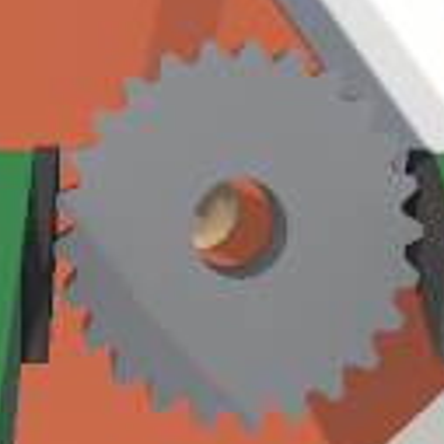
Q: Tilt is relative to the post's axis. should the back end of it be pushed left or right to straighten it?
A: right
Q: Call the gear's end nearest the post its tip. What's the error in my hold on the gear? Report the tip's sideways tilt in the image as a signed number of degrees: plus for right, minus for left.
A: 7.6°
